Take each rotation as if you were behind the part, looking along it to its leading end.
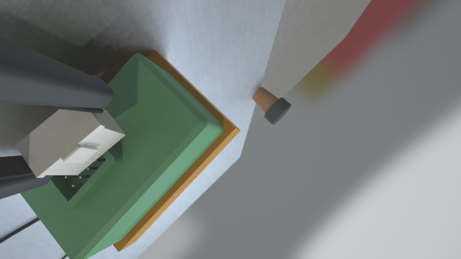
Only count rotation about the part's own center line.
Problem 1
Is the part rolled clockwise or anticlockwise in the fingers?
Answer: Clockwise
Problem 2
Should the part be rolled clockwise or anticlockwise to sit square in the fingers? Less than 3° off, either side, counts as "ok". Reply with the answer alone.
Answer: Anticlockwise
